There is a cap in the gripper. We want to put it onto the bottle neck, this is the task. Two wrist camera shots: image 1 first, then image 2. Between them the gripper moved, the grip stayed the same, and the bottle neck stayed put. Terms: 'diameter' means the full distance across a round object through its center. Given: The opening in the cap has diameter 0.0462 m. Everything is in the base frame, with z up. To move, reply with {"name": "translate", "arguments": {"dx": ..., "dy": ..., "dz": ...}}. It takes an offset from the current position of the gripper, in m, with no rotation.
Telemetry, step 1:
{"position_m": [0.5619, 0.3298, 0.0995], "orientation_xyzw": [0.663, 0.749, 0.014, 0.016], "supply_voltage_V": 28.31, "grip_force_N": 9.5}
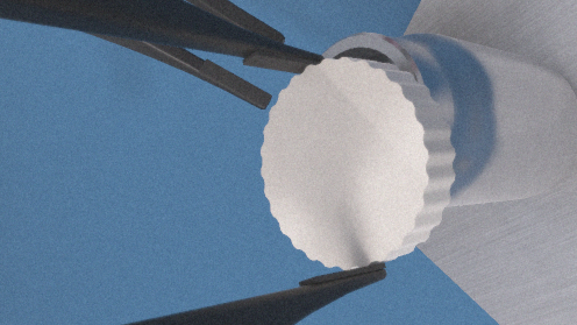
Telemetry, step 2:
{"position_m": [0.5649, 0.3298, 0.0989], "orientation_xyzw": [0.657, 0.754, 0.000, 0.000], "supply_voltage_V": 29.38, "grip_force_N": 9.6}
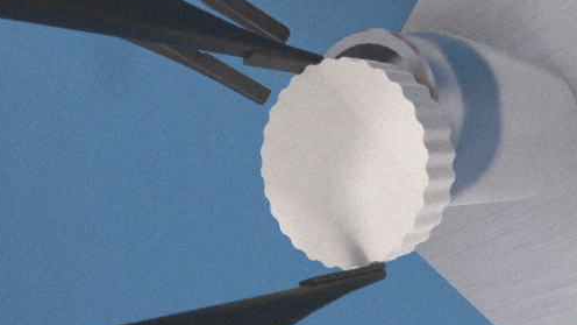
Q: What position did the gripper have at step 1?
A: [0.5619, 0.3298, 0.0995]
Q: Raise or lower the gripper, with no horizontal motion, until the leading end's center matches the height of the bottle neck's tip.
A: {"name": "translate", "arguments": {"dx": 0.0000, "dy": 0.0000, "dz": -0.0015}}
